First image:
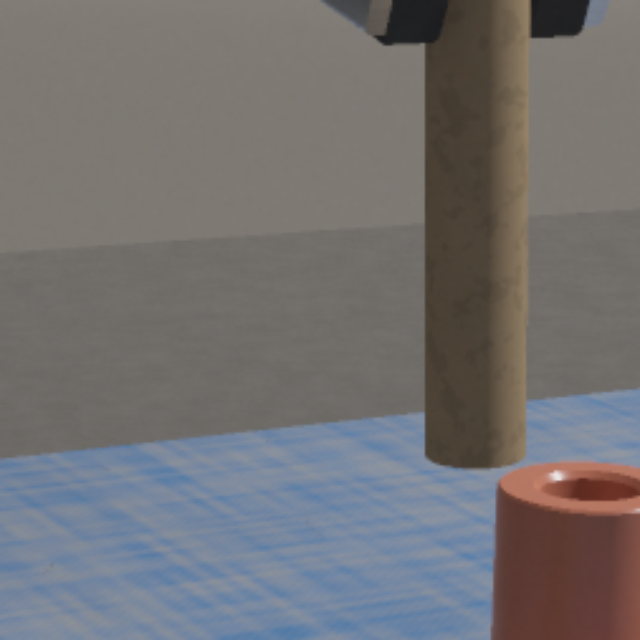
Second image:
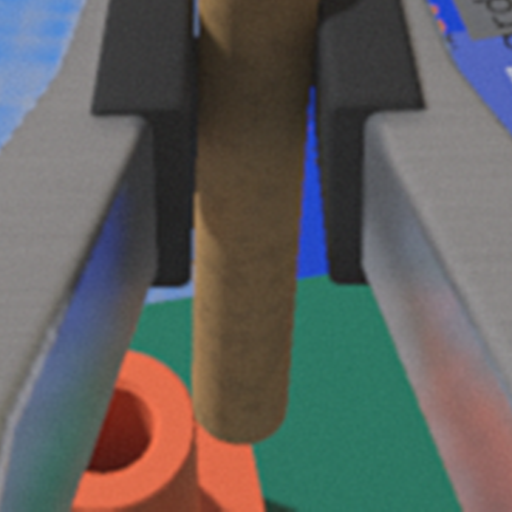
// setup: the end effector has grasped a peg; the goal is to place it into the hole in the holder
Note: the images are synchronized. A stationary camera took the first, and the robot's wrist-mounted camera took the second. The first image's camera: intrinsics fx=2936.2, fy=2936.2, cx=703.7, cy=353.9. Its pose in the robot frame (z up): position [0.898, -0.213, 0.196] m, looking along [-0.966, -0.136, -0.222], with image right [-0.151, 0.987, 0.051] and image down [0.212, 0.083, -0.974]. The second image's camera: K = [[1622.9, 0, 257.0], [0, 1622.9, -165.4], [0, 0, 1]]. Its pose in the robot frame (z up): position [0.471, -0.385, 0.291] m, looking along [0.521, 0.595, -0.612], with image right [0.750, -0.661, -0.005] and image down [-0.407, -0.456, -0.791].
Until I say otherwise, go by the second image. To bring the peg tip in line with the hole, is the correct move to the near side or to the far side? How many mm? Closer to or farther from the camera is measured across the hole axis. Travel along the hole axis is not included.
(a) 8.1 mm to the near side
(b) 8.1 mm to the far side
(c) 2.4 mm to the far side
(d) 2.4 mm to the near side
c
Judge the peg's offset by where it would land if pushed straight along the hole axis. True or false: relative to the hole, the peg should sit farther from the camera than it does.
True
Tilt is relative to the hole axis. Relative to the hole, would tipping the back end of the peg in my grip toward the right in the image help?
No
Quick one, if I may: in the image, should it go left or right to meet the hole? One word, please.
left
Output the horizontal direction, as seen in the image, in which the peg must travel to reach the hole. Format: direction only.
left
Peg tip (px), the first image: x=475, y=454
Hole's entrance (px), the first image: x=590, y=485
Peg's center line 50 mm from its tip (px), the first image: x=477, y=58
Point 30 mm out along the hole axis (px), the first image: x=600, y=258
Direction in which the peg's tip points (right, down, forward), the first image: [-0.02, 0.97, 0.25]
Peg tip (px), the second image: x=240, y=402
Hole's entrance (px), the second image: x=105, y=426
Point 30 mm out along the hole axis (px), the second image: x=90, y=287
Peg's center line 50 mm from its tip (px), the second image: x=251, y=145
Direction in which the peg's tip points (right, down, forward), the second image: [-0.03, 0.79, 0.61]
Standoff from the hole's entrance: 6.3 mm
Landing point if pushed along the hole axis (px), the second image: x=240, y=429
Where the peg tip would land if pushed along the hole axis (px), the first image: x=473, y=503
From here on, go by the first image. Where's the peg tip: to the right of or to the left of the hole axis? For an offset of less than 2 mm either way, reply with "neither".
Left
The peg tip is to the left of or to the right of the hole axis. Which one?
Left
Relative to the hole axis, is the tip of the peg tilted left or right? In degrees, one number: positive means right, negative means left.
2
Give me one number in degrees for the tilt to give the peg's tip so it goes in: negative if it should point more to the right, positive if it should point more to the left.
+2°
